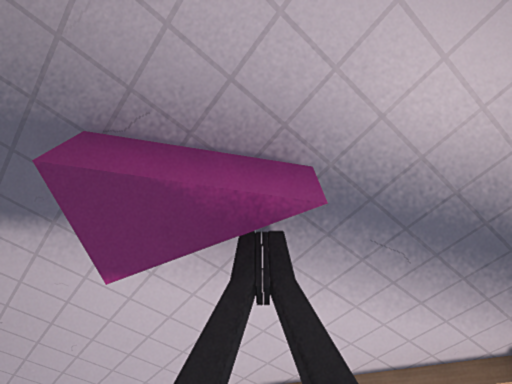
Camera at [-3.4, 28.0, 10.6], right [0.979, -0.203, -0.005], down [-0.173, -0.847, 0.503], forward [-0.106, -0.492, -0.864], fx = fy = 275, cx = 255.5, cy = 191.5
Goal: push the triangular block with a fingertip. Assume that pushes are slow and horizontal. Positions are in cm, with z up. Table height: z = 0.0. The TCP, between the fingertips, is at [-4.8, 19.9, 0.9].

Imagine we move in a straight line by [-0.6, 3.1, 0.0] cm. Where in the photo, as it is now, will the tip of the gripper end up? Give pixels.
[232, 184]

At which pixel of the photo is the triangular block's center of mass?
[166, 200]

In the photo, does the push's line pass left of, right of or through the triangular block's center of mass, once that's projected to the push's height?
Right of it

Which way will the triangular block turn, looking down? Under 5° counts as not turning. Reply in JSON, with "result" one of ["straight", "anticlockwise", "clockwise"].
{"result": "anticlockwise"}

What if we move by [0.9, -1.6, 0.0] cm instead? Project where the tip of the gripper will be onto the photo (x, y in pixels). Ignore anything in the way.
[285, 263]

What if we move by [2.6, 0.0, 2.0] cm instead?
[328, 263]

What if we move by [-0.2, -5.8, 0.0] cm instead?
[277, 318]

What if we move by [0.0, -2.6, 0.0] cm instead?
[271, 278]
